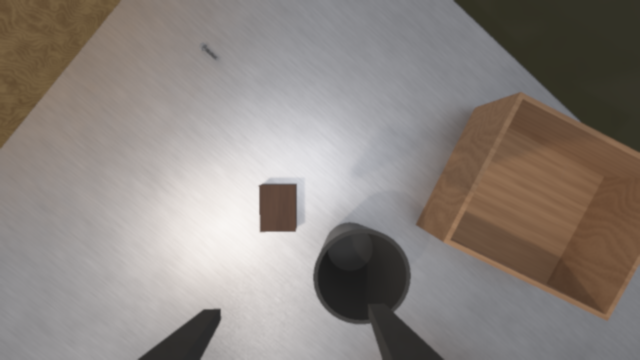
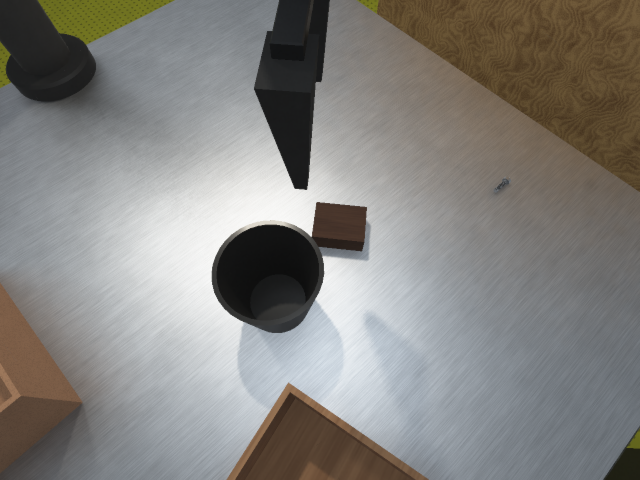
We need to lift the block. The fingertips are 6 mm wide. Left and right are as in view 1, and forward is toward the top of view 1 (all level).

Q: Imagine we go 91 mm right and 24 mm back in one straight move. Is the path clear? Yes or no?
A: Yes
